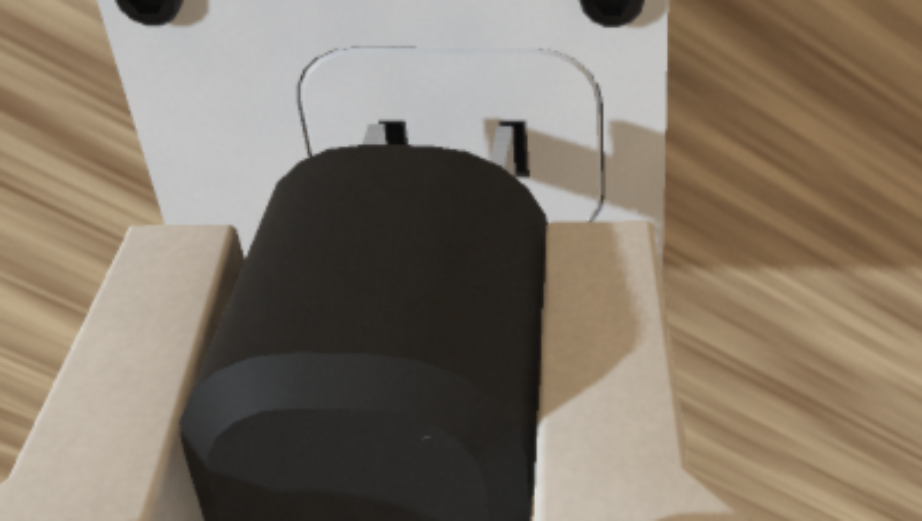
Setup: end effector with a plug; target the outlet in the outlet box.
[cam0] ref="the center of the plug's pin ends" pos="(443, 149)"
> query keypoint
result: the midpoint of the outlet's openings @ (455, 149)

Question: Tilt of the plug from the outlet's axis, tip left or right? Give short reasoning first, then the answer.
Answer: Tip at (443, 149)
30 mm back along its center line: (393, 349)
If it were straight, that would be at (405, 364)
The difference has a component of 14.0 px left
At about 12.12 px/mm, that's 14.0 / 12.12 = 1.2 mm
Its tail end leans asin(1.2 / 30) = 2° that way, so its tip points right
=> Right
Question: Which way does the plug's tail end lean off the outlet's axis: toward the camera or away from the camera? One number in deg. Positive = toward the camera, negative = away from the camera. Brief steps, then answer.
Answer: Tip at (443, 149)
30 mm back along its center line: (393, 349)
If it were straight, that would be at (405, 364)
The difference has a component of 12.2 px toward the camera
At about 8.29 px/mm, that's 12.2 / 8.29 = 1.5 mm
Its tail end leans asin(1.5 / 30) = 3° that way, so its tip points away from the camera
=> 3
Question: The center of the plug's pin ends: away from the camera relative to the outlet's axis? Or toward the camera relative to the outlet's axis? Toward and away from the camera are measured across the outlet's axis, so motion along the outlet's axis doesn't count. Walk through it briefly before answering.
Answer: Tip at (443, 149), outlet at (455, 149)
Gap along the axis ≈ 7.3 mm
Pushed straight in, it lands at (450, 107)
Its miss has a component of 40.3 px toward the camera
Scale that way ≈ 7.62 px/mm
Offset = 40.3 / 7.62 = 5.3 mm
=> Toward
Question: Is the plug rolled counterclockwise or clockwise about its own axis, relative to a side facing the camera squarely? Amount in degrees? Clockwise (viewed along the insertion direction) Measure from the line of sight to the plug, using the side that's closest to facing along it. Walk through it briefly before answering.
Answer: Across its tip, its midline runs from (373, 148) to (514, 151)
Square to the camera, that would run from (373, 131) to (512, 167)
So it's rolled about 16° counterclockwise
=> Counterclockwise, 16°
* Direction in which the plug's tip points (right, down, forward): [0.02, -0.63, 0.78]
